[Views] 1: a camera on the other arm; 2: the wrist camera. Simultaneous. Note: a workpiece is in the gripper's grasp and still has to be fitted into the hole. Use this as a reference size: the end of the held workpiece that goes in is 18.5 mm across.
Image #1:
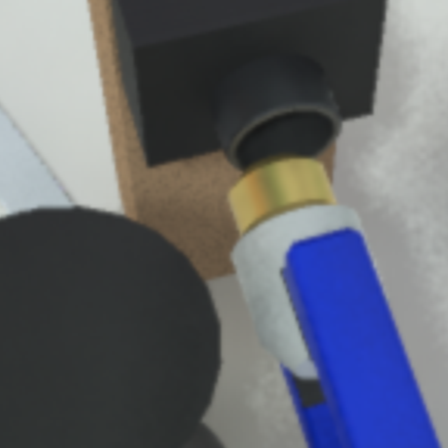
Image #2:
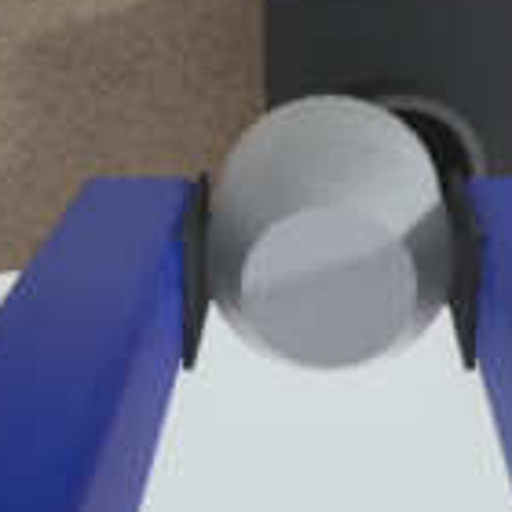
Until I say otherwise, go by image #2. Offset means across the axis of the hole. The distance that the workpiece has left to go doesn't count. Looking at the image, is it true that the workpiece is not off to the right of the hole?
Yes
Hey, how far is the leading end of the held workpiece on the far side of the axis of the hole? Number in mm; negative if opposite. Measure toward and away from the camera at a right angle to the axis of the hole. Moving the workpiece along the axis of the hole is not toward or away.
-5
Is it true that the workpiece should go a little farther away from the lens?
Yes
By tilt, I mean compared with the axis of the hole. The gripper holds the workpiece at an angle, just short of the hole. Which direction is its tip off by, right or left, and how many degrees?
Right, 4 degrees
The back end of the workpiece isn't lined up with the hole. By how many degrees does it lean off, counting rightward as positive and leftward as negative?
-4°
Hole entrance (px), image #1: [284, 141]
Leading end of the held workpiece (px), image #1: [272, 172]
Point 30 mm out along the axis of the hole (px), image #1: [335, 284]
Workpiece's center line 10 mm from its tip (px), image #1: [288, 219]
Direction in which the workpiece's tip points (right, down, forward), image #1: [-0.31, -0.88, 0.37]
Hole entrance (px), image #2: [399, 181]
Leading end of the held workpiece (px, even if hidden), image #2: [329, 165]
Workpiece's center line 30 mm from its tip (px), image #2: [329, 255]
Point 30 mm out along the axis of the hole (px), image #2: [439, 269]
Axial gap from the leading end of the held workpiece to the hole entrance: 1 mm
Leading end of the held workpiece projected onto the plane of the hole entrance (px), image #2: [328, 164]
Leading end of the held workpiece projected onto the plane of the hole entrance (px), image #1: [271, 169]
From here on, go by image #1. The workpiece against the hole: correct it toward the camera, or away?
toward the camera
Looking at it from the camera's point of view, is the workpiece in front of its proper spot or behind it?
behind
